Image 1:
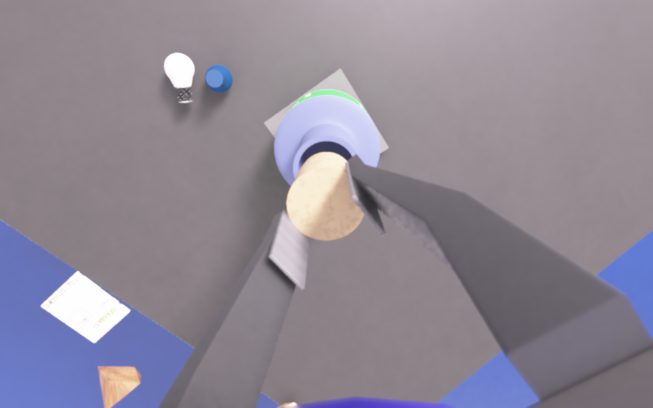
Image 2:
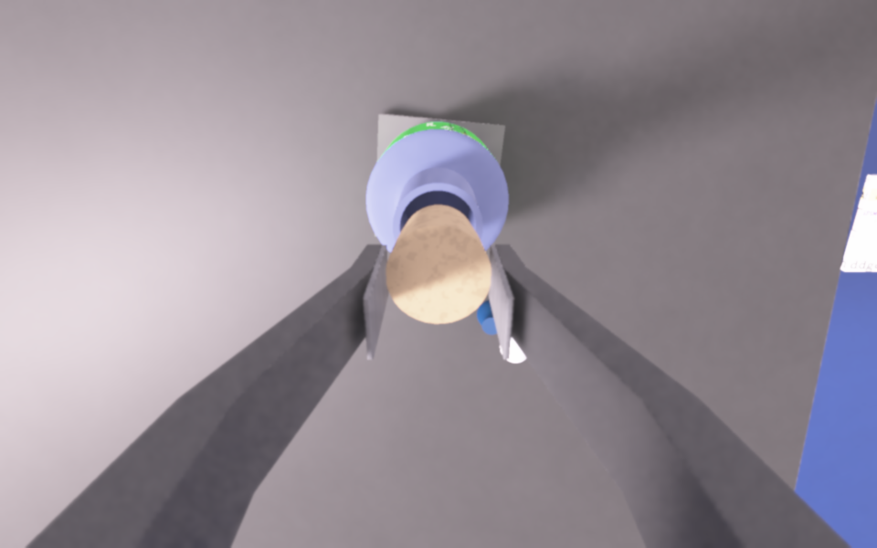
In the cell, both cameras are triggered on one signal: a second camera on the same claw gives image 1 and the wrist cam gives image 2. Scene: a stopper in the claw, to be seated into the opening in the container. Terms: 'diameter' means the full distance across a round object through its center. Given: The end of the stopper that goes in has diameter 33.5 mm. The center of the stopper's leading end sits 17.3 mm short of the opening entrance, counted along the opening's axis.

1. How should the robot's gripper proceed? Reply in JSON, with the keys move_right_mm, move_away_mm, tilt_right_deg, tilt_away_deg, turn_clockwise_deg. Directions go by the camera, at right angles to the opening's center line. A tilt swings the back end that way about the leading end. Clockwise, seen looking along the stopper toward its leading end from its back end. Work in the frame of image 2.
{"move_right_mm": -0.2, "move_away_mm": 0.0, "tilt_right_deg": 0, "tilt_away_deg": 0, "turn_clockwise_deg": 0}
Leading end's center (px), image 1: (326, 178)
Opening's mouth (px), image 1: (326, 169)
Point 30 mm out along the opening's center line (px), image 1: (326, 185)
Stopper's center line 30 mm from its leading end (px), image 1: (326, 197)
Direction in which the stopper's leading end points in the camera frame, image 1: [0.00, -0.37, 0.93]
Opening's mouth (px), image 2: (437, 228)
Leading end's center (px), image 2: (438, 240)
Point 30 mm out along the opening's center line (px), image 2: (438, 250)
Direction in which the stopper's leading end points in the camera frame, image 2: [0.00, -0.37, 0.93]
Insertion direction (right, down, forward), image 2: [-0.01, -0.37, 0.93]
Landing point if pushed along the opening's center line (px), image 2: (438, 228)
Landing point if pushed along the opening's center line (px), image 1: (326, 169)
